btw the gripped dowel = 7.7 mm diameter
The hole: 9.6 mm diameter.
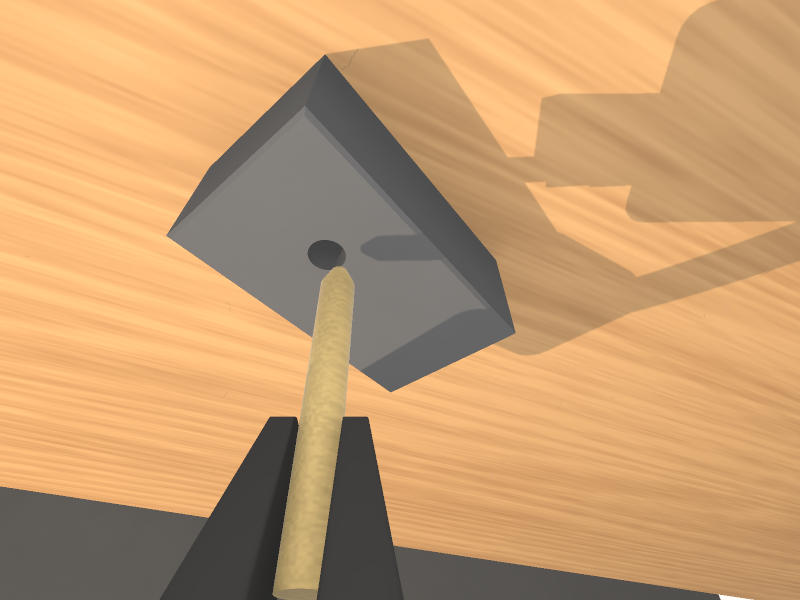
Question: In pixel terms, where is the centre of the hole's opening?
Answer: [326, 255]
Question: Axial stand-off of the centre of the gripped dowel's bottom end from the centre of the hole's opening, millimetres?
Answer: 8.4 mm
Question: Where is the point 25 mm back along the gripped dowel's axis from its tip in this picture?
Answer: [329, 359]
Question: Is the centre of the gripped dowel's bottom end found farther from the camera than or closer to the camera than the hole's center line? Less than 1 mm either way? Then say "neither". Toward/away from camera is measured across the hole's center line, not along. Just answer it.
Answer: closer
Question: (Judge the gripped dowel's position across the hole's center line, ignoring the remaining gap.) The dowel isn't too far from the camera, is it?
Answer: No, it isn't.
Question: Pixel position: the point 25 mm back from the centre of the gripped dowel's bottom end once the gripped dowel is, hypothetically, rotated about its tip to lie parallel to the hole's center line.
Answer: [328, 356]
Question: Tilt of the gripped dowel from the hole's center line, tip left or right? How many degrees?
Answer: 1° left
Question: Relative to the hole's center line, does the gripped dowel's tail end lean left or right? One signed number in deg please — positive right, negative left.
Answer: 1
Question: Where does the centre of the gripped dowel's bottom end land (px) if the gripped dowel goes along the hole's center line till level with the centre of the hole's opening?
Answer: [342, 250]
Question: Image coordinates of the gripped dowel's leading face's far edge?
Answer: [338, 278]
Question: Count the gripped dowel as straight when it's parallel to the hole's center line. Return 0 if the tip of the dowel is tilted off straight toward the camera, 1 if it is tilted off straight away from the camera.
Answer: 0
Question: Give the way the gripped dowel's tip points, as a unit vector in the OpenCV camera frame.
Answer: [-0.02, -0.72, 0.69]
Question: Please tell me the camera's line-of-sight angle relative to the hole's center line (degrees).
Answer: 39
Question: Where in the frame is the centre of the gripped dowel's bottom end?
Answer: [339, 272]
